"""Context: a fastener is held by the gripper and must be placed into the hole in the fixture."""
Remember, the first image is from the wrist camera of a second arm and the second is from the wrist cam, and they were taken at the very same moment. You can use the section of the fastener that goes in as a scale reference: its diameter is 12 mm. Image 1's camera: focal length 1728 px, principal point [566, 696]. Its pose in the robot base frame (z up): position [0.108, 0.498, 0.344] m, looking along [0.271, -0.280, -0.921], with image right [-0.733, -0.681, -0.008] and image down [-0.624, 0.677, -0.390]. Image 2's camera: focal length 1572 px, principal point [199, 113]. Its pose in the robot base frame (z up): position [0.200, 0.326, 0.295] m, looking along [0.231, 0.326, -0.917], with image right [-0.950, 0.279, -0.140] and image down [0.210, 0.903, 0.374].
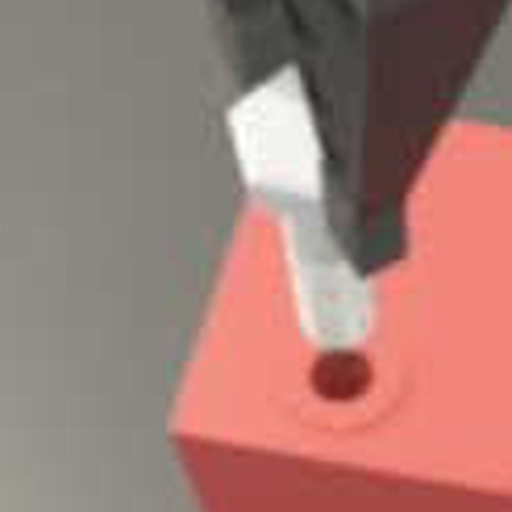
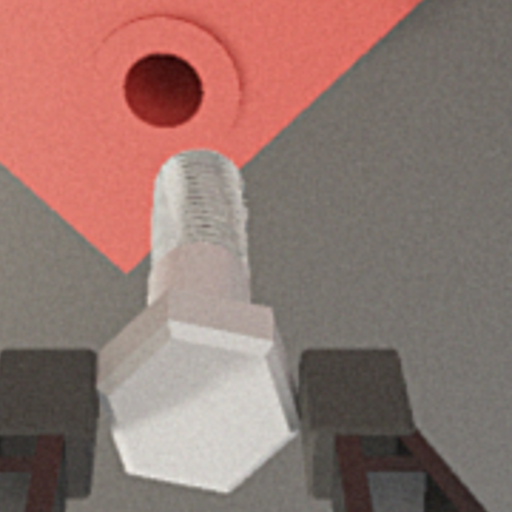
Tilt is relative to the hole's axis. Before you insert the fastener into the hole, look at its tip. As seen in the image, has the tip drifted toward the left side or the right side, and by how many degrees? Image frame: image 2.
The left side, 8 degrees
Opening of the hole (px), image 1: [341, 374]
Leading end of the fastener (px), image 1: [337, 317]
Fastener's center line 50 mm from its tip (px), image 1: [309, 138]
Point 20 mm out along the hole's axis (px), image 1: [326, 308]
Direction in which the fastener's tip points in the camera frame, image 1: [-0.05, 0.27, 0.96]
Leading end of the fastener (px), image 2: [199, 187]
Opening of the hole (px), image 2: [163, 90]
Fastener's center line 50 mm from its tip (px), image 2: [199, 399]
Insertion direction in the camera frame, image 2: [0.14, -0.37, 0.92]
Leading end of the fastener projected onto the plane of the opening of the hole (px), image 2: [227, 102]
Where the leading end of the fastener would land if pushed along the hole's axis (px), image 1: [359, 417]
